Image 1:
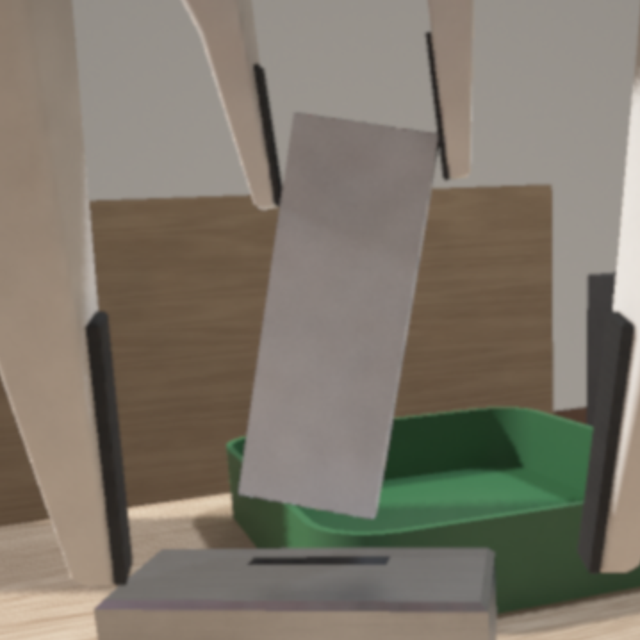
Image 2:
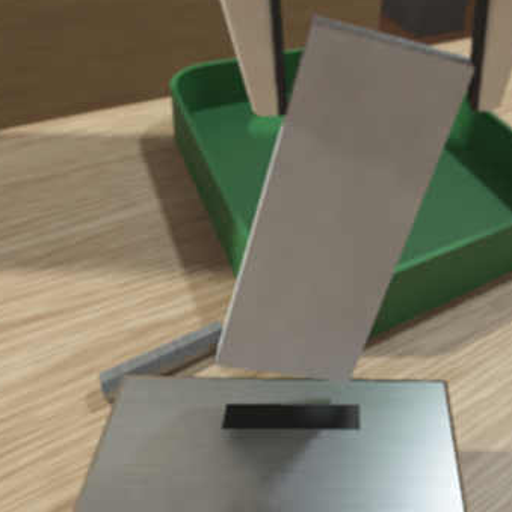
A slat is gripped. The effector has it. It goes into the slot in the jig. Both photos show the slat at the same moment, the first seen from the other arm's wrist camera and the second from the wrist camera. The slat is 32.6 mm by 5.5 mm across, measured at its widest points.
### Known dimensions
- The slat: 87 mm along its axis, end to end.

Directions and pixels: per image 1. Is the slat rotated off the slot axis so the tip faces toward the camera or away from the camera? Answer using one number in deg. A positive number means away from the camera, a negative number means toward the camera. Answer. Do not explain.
-4
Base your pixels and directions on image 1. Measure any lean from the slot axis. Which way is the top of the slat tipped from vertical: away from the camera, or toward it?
away
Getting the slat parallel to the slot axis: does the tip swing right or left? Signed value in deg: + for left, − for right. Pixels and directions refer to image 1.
-13
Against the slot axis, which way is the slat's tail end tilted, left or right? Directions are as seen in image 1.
Right
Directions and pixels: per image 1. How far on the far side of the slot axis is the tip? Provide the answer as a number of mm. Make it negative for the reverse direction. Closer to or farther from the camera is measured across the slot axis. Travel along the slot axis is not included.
5.8
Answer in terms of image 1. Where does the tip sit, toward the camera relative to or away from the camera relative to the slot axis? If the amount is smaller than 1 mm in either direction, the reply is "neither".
Away
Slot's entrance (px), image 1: [318, 560]
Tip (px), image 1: [307, 504]
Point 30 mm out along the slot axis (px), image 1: [309, 435]
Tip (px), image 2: [284, 365]
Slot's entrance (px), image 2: [292, 416]
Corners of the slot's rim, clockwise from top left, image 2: [226, 403], [359, 404], [360, 429], [221, 429]
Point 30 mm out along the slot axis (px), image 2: [297, 336]
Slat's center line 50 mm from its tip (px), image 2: [341, 197]
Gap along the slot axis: 12.2 mm
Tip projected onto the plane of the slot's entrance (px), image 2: [282, 395]
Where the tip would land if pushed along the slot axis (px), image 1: [311, 553]
